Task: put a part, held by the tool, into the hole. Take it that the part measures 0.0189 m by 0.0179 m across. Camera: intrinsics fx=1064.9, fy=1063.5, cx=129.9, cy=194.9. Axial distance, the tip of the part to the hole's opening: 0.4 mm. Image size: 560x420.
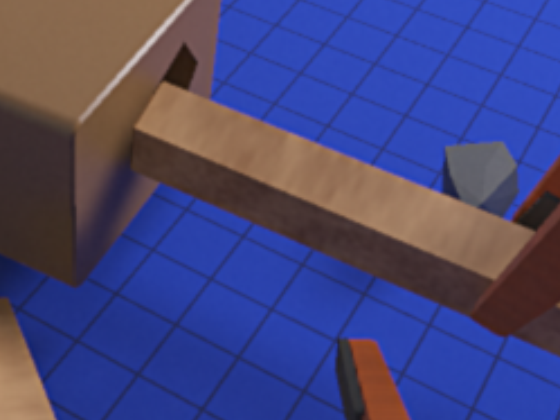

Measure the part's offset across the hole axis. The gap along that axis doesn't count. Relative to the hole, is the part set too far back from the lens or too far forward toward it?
Too far forward toward the lens, 7.6 mm.
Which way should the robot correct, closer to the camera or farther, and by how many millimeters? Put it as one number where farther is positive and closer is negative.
+7.6 mm
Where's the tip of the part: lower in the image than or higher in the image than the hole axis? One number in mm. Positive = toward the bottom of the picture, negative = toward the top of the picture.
7.6
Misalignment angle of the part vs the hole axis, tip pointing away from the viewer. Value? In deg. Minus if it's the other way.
-1
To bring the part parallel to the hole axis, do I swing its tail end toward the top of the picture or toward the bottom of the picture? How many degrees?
up, 1 deg
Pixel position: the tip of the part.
(149,124)
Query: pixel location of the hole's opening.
(172,93)
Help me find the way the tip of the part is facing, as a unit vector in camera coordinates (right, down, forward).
[-0.87, -0.39, 0.30]
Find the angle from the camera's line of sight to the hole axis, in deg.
71 deg
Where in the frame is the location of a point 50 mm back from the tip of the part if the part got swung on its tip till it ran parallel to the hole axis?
(387,218)
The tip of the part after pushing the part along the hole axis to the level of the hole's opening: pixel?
(147,123)
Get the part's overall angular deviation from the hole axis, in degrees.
2 deg
